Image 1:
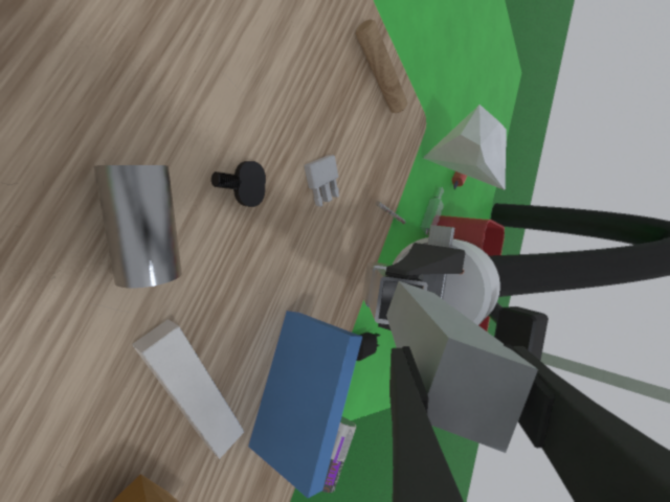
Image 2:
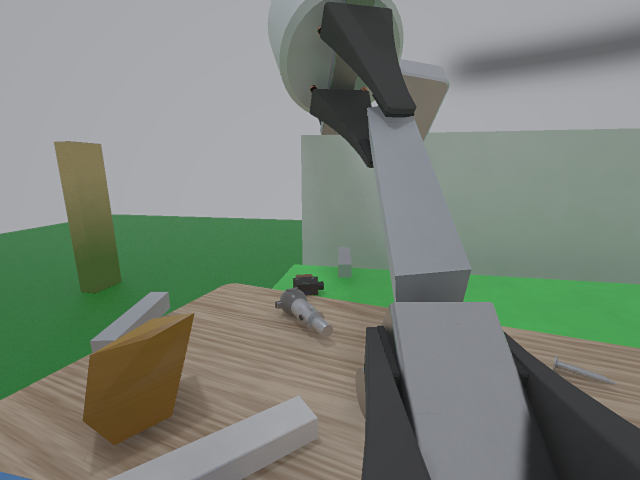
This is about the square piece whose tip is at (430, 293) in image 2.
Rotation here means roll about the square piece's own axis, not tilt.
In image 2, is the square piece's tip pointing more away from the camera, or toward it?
toward
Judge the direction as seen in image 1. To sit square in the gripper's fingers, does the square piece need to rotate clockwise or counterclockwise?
counterclockwise
